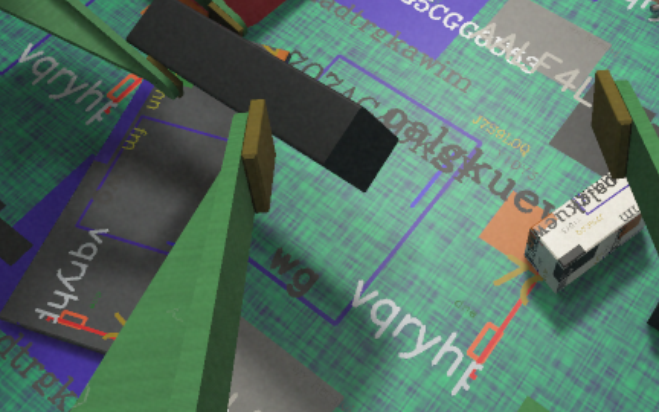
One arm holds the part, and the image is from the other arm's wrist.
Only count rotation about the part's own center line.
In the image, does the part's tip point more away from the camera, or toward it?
toward

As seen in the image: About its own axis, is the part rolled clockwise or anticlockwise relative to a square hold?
anticlockwise

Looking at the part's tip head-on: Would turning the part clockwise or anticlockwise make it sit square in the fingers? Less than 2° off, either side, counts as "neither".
clockwise

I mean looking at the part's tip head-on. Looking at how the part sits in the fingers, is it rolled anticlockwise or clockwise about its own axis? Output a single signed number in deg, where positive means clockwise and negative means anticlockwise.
-18.8
